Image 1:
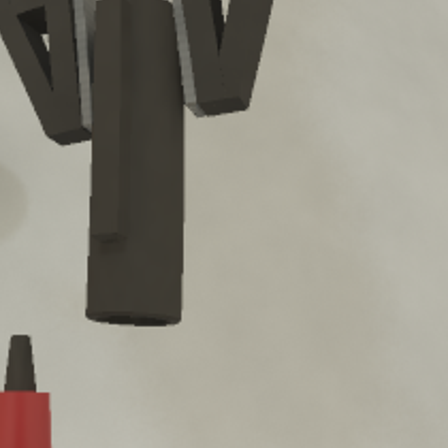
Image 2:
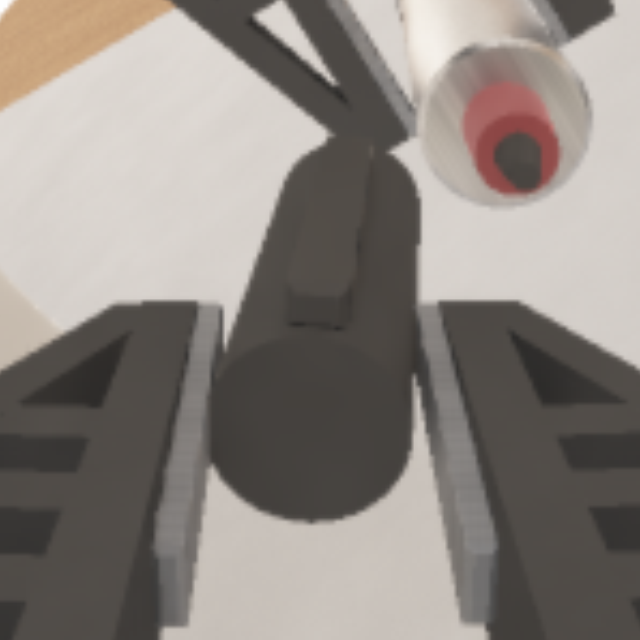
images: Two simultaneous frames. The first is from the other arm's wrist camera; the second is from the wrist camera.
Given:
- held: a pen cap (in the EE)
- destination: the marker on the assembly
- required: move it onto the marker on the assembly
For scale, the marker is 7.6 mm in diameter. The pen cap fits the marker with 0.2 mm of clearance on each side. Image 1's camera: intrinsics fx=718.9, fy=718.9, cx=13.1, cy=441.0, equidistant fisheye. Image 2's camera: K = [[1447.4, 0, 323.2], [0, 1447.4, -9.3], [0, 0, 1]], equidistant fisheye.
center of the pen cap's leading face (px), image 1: (133, 320)
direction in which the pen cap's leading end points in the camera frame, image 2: [0.07, -0.16, 0.98]
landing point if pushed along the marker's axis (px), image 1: (133, 332)
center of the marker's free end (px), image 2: (526, 177)
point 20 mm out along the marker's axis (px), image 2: (561, 266)
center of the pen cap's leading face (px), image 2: (350, 206)
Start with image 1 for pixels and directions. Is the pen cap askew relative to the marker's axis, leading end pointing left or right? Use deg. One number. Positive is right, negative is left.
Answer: -3
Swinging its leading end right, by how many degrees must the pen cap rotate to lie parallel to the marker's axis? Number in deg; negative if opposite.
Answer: +3
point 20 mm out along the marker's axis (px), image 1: (21, 170)
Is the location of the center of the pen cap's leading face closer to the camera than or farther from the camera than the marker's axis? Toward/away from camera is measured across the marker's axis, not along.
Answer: closer
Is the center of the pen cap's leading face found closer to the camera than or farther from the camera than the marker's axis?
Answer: closer
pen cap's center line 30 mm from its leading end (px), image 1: (138, 69)
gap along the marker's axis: 1.3 mm
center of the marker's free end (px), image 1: (20, 336)
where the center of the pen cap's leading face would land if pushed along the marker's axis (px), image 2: (350, 201)
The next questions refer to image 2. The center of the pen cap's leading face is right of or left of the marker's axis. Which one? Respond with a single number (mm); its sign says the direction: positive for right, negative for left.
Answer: -13.3
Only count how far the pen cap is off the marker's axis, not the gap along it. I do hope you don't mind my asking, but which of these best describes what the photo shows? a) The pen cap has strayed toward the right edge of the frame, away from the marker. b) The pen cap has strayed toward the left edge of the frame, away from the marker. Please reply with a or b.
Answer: b
